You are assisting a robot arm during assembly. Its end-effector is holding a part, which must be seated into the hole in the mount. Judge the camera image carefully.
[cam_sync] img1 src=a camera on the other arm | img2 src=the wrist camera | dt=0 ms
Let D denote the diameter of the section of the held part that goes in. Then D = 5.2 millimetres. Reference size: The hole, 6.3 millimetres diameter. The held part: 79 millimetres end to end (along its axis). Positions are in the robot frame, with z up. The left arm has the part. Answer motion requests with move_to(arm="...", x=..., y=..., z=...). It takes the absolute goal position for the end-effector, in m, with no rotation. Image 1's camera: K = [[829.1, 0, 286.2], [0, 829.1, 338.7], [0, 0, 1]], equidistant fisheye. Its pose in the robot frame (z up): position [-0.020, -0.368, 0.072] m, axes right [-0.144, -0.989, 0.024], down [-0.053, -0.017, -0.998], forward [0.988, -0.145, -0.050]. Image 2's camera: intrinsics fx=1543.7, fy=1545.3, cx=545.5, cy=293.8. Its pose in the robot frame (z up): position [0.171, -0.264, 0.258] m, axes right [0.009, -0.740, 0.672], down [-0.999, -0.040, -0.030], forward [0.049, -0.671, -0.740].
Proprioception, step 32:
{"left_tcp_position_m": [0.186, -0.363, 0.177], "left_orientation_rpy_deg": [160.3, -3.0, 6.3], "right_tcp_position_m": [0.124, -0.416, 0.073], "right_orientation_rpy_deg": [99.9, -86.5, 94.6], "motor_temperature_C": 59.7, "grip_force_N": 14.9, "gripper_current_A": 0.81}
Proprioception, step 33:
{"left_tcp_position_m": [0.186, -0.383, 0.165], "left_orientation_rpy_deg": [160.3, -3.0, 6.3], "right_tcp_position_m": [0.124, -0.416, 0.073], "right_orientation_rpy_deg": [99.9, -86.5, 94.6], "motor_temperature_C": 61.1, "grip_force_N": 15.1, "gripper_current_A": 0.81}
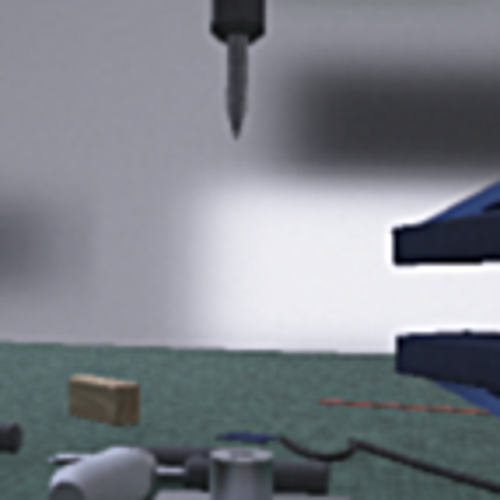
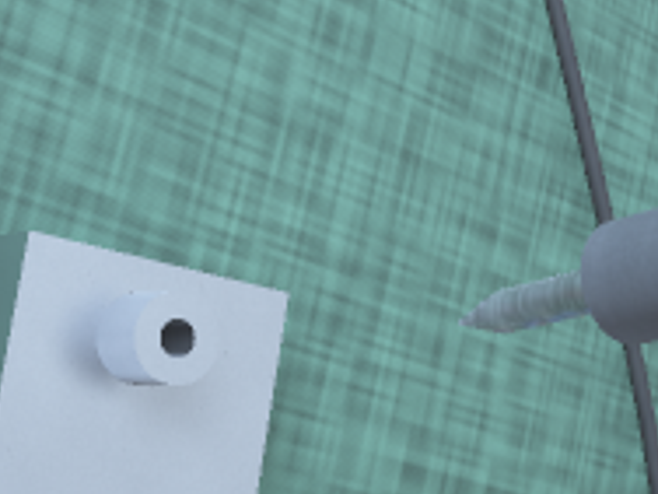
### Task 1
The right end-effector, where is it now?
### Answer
[0.124, -0.416, 0.073]

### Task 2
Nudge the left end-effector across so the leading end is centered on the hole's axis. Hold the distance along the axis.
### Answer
move_to(arm="left", x=0.185, y=-0.386, z=0.165)

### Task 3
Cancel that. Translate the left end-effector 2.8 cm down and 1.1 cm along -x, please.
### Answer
move_to(arm="left", x=0.175, y=-0.383, z=0.137)
